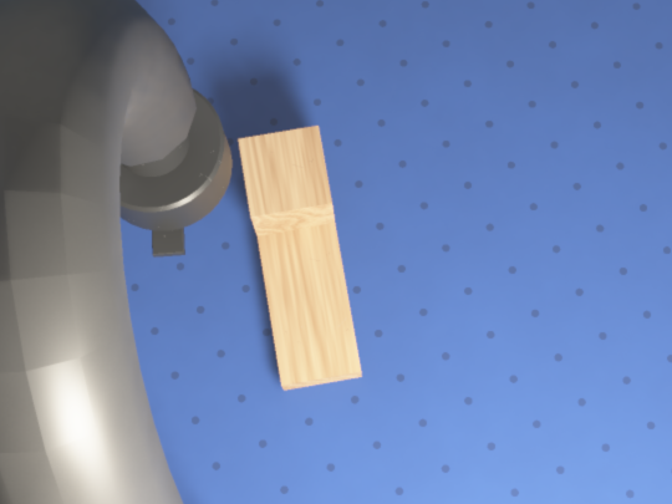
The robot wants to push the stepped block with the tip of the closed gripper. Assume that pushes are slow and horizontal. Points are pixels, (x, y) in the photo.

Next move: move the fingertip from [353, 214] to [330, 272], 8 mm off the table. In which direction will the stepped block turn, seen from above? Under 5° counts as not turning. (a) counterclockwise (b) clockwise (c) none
b
